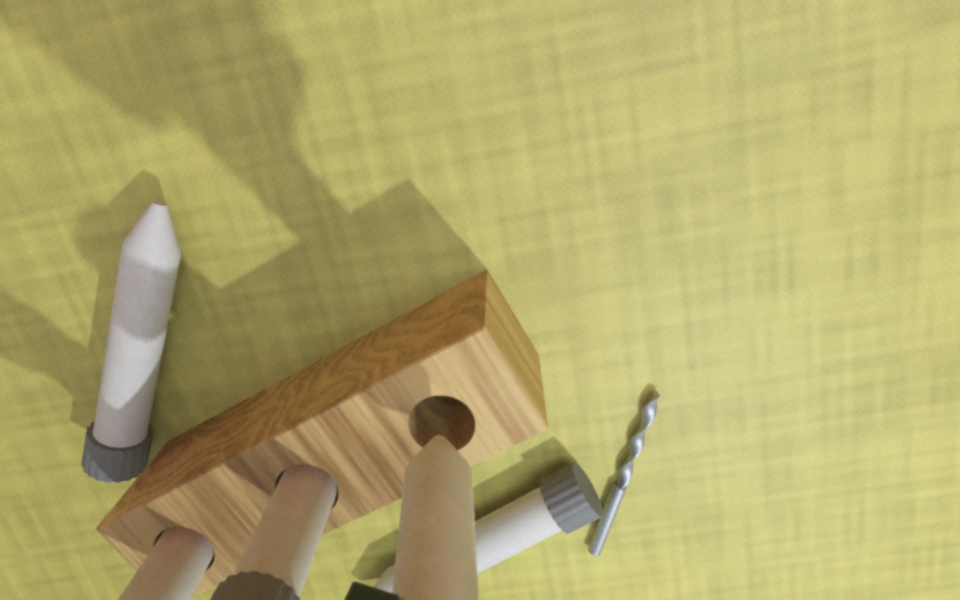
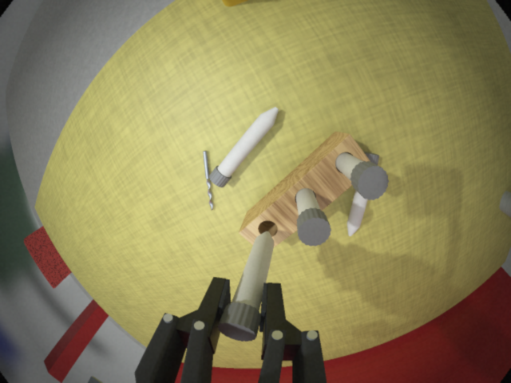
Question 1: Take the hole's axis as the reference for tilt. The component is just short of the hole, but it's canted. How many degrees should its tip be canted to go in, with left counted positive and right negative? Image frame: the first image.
-4°

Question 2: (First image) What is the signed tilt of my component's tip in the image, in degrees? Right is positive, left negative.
-4°
